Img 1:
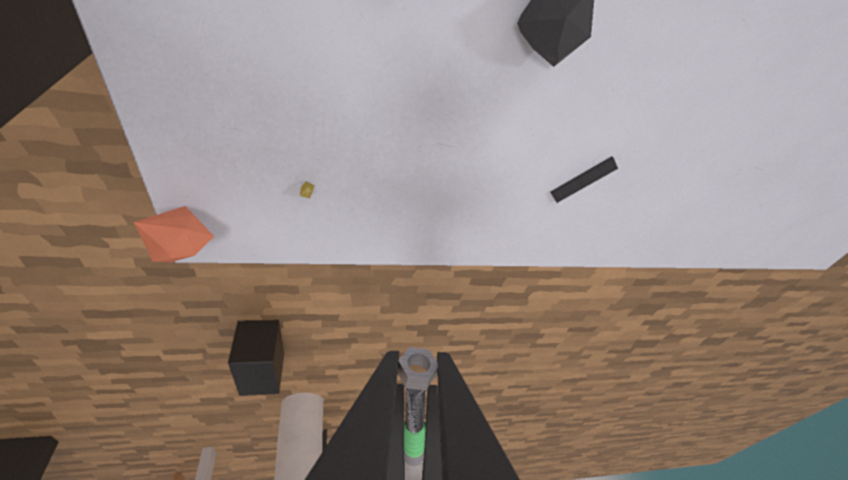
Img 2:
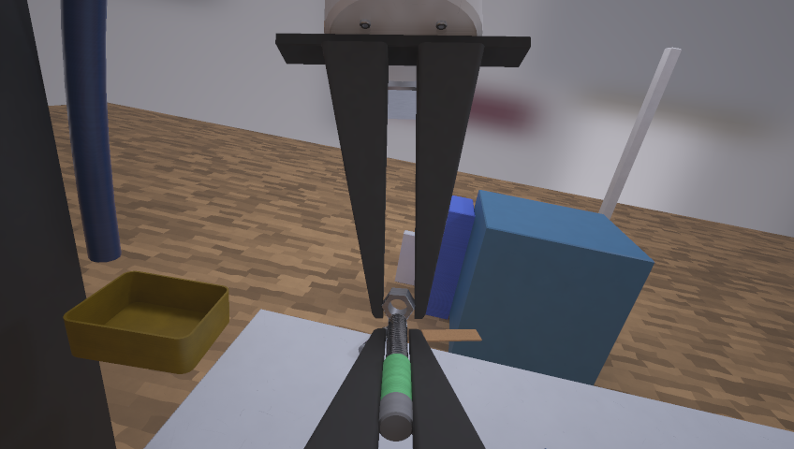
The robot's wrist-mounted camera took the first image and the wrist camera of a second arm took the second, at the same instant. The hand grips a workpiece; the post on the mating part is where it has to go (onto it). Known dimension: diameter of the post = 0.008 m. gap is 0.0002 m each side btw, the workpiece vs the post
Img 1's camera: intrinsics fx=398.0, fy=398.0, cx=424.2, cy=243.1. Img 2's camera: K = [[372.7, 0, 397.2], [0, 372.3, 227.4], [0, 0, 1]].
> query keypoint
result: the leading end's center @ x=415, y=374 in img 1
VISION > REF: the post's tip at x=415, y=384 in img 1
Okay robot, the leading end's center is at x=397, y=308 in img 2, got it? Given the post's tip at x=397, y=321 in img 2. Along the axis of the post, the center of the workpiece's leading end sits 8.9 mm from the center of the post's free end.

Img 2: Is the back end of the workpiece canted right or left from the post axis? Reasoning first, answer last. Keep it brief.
Leading end at x=397, y=308
10 mm back along its center line: x=400, y=298
If it were straight, that would be at x=397, y=297
The difference has a component of 3.1 px right
At about 2.15 px/mm, that's 3.1 / 2.15 = 1.4 mm
Its back end leans asin(1.4 / 10) = 8° that way, so its leading end points left
Answer: right
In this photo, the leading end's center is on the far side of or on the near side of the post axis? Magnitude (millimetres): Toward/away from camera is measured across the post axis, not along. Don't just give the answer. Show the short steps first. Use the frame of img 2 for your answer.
Img 2: leading end at x=397, y=308, post at x=397, y=321
Img 1: leading end at x=415, y=374, post at x=415, y=384
Let g be the gap along the axis, d the offset away from img 2's camera, and s the offset to the right in img 2
s ≈ -0.1 mm
In img 2 it looks 5.7 mm out along the axis: 0.49 g - 0.87 d = 5.7
In img 1 it looks 3.7 mm out along the axis: 0.56 g + 0.83 d = 3.7
Solving: g = 8.9 mm, d = -1.5 mm
Answer: 1.5 mm to the near side
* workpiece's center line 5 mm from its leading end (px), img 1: x=418, y=365
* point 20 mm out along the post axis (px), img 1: x=416, y=351
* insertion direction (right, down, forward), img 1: [-0.03, 0.80, 0.60]
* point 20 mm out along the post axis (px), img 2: x=397, y=299
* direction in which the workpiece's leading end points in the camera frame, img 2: [-0.15, 0.25, -0.96]
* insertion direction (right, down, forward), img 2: [-0.01, 0.26, -0.97]
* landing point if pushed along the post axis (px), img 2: x=397, y=318
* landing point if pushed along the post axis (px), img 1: x=415, y=388
